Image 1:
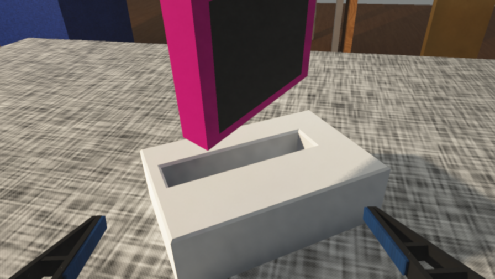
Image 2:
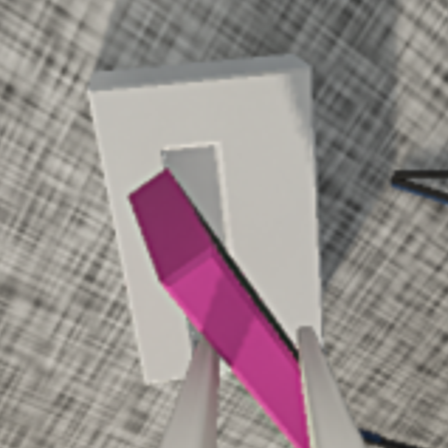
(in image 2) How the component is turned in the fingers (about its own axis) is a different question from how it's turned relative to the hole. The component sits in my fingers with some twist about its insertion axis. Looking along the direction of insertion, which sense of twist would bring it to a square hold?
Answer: Clockwise

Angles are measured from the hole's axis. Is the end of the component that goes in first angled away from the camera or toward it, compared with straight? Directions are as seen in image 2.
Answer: toward

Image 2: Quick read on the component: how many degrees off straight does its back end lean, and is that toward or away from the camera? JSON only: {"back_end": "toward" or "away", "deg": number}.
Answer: {"back_end": "away", "deg": 3.3}

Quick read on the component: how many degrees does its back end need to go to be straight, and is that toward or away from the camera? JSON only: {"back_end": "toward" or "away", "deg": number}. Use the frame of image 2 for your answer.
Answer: {"back_end": "toward", "deg": 3.3}

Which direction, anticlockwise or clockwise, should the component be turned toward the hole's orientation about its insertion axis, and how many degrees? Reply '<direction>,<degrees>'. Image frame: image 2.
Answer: clockwise,27.2

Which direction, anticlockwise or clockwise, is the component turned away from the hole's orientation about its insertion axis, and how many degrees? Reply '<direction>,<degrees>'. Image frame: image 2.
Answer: anticlockwise,27.2

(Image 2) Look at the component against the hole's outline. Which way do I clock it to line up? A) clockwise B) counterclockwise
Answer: A

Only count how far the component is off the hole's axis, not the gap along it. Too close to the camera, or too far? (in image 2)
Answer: Too close.

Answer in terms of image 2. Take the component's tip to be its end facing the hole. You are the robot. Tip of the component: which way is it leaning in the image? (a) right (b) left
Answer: b

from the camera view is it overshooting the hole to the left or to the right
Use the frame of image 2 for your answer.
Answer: to the right

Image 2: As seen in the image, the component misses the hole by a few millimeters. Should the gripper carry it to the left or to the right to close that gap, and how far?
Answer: To the left, 2.7 mm
